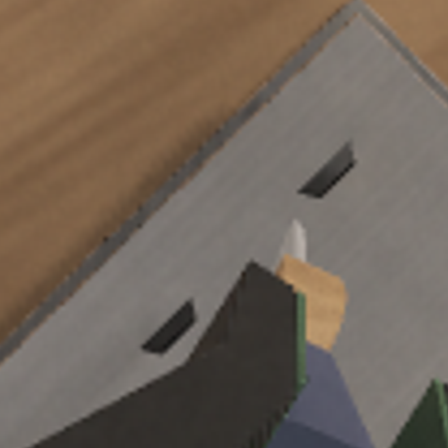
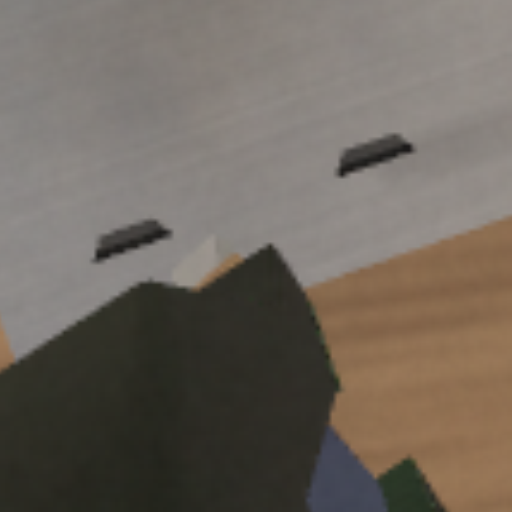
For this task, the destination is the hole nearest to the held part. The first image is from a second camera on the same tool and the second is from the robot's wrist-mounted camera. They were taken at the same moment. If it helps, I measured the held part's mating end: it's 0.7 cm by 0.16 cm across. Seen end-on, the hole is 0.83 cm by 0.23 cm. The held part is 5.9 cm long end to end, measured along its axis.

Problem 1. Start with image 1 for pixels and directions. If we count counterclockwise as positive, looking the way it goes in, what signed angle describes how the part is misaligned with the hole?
22°
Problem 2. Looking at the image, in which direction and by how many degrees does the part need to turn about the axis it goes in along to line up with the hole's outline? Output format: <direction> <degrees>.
clockwise 22
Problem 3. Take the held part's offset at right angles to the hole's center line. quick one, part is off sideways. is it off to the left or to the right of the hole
to the left
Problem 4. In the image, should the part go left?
No
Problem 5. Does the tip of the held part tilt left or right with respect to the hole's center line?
Left
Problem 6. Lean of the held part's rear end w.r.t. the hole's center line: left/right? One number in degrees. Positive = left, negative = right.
-2
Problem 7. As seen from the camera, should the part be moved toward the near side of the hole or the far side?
near
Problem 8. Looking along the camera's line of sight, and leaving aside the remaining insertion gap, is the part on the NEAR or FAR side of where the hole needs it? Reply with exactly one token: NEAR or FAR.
FAR
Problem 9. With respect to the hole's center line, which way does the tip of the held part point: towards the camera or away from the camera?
Towards
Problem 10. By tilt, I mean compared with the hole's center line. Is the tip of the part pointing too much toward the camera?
Yes
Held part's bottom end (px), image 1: [288, 249]
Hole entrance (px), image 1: [330, 174]
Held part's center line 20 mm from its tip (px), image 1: [287, 325]
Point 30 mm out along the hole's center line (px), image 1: [330, 256]
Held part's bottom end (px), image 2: [197, 259]
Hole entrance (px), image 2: [130, 238]
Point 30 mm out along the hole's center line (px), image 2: [133, 359]
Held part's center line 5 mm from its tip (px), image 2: [200, 275]
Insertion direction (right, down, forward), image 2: [-0.03, -0.10, 0.99]
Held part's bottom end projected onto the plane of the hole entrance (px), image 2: [191, 215]
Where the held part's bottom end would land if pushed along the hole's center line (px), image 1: [291, 215]
